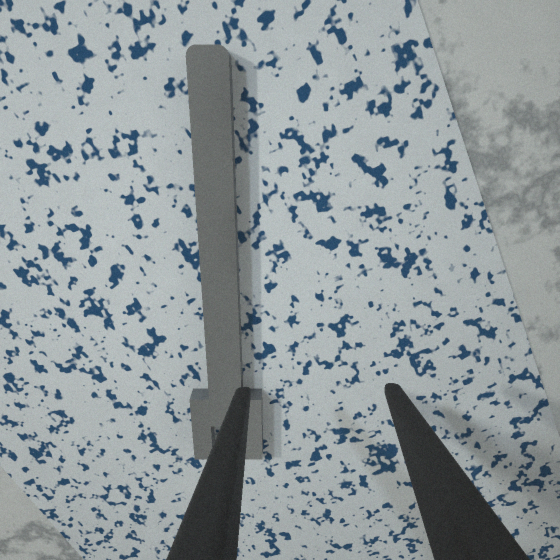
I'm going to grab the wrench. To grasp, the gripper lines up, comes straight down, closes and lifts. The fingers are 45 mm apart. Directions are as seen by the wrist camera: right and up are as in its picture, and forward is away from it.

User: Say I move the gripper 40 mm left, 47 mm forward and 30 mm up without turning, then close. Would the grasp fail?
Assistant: No.
